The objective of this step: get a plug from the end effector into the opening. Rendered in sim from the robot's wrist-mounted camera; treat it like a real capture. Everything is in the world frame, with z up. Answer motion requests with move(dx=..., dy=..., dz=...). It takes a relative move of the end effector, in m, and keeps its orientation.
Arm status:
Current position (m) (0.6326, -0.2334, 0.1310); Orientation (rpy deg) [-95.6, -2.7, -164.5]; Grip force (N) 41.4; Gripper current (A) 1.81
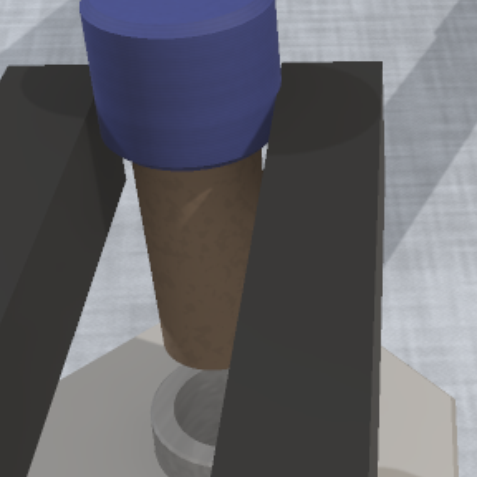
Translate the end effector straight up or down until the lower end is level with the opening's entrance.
move(dx=0.0000, dy=0.0000, dz=-0.0113)
